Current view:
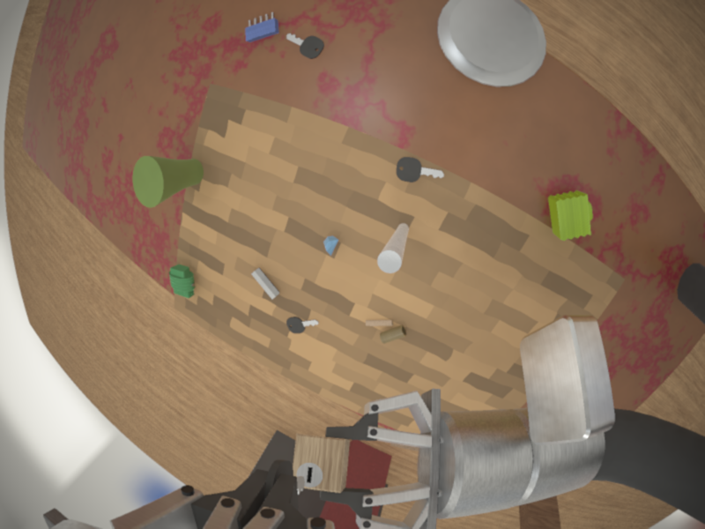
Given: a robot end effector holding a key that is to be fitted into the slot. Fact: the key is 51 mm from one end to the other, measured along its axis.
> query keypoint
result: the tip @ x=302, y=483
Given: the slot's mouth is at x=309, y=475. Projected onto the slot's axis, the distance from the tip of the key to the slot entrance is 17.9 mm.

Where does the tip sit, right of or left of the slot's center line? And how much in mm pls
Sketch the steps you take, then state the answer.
Tip at x=302, y=483, slot at x=309, y=475
Gap along the axis ≈ 17.9 mm
Pushed straight in, it lands at x=310, y=480
Its miss has a component of 0.7 px right
Scale that way ≈ 1.77 px/mm
Offset = 0.7 / 1.77 = 0.4 mm
Final answer: 0.4 mm right
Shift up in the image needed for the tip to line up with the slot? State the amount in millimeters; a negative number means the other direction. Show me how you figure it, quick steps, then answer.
Tip at x=302, y=483, slot at x=309, y=475
Gap along the axis ≈ 17.9 mm
Pushed straight in, it lands at x=310, y=480
Its miss has a component of 5.5 px down in the image
Scale that way ≈ 1.67 px/mm
Offset = 5.5 / 1.67 = 3.3 mm
Final answer: +3.3
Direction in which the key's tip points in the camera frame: [0.09, 0.57, 0.82]
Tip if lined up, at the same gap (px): x=302, y=477
